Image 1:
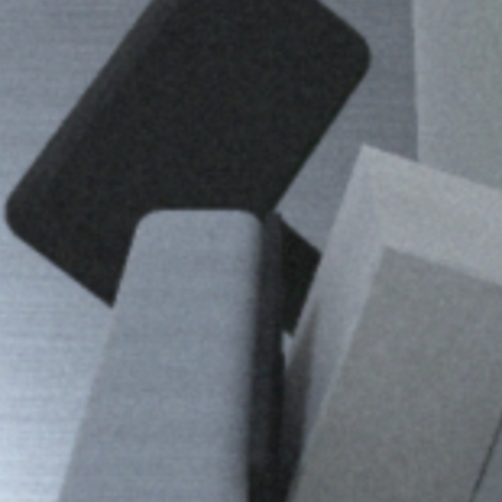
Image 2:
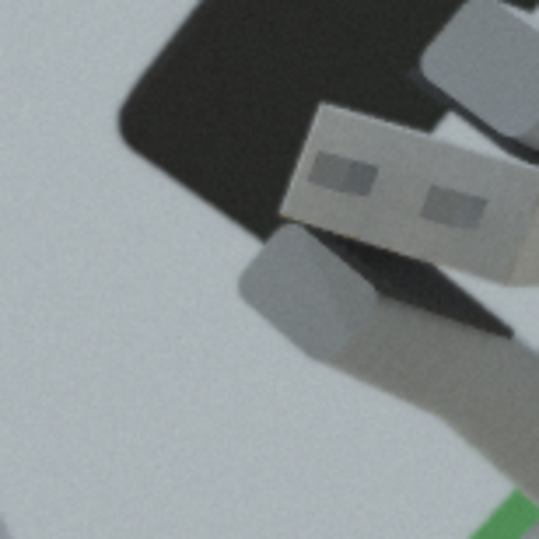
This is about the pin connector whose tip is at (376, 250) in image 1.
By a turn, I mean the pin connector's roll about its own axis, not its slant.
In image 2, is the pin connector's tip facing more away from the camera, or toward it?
toward

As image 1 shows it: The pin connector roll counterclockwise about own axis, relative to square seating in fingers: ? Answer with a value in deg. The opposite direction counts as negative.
-19.5
